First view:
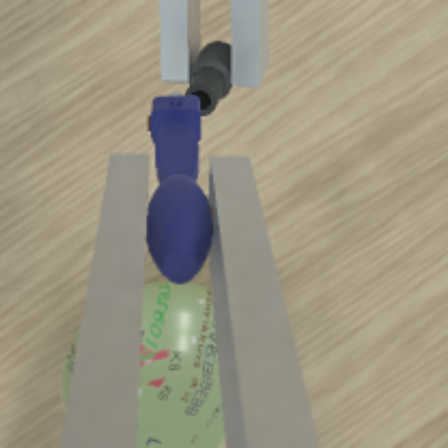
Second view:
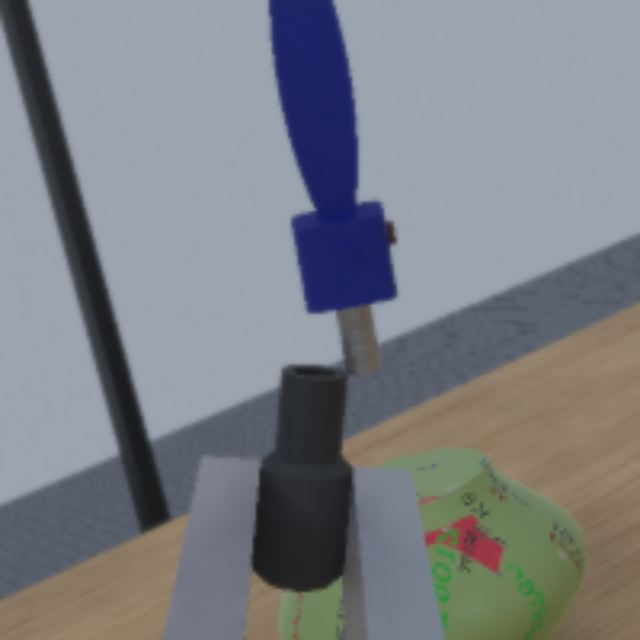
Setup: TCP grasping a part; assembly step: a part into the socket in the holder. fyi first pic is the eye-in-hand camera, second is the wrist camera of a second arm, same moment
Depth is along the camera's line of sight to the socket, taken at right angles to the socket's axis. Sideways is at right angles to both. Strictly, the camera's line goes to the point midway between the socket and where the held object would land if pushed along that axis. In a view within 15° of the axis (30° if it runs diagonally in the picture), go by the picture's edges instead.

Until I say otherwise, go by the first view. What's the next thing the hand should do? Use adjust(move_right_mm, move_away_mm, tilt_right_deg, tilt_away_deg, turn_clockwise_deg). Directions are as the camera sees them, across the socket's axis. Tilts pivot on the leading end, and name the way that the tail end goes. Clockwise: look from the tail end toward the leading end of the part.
adjust(5.1, -2.5, -9, 14, 0)

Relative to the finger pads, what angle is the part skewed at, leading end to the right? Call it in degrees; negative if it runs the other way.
0
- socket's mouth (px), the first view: (200, 100)
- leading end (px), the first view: (175, 100)
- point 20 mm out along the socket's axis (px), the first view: (179, 142)
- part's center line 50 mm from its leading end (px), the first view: (178, 184)
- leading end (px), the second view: (363, 368)
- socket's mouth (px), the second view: (314, 371)
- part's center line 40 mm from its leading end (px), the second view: (306, 37)
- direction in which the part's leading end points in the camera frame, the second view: [0.16, 0.98, 0.13]
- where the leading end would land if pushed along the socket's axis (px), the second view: (363, 375)
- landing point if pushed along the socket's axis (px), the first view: (176, 98)

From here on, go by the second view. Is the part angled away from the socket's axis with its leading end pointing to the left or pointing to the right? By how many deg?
right, 14°

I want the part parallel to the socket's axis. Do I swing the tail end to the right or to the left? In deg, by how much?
right, 14°
